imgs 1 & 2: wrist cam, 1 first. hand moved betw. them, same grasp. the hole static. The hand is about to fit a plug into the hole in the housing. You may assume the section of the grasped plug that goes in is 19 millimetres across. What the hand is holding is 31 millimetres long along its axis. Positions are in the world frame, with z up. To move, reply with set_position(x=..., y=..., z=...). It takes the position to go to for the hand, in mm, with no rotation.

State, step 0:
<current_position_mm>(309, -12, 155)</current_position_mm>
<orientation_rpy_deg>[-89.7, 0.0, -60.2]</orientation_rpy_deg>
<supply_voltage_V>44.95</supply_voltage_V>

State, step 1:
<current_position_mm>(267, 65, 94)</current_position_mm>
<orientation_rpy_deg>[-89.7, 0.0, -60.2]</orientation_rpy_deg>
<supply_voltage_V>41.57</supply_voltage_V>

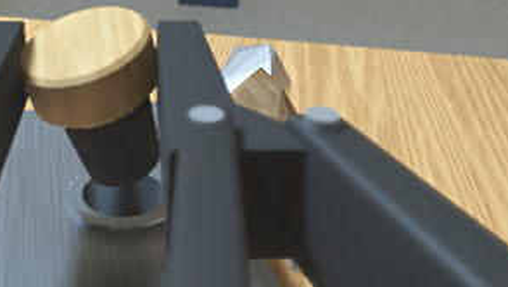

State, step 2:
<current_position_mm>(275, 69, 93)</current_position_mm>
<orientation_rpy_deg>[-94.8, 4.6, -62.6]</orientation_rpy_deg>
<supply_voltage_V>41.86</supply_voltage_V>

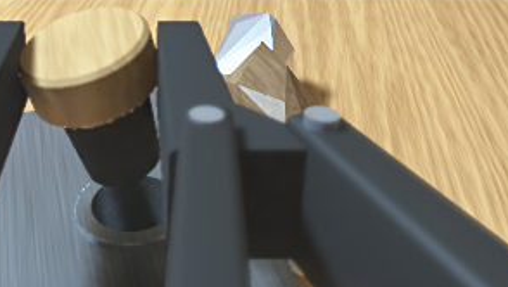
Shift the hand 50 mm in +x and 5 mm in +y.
set_position(x=325, y=74, z=93)

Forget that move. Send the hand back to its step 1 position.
set_position(x=267, y=65, z=94)
